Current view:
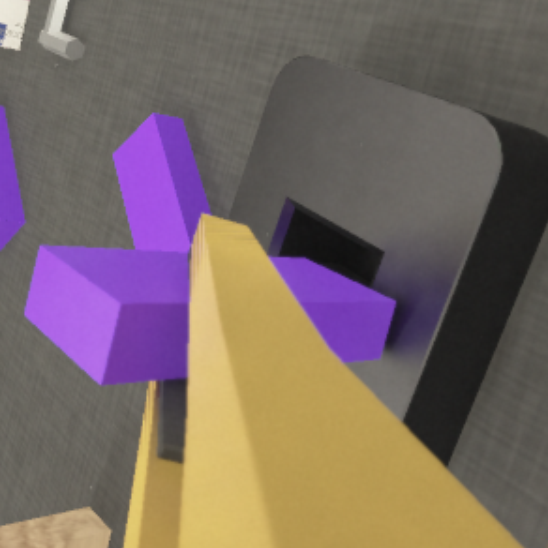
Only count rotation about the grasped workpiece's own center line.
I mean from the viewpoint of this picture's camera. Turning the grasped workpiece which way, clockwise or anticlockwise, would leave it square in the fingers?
Clockwise

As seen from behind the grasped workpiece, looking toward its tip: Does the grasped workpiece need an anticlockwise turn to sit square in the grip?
No
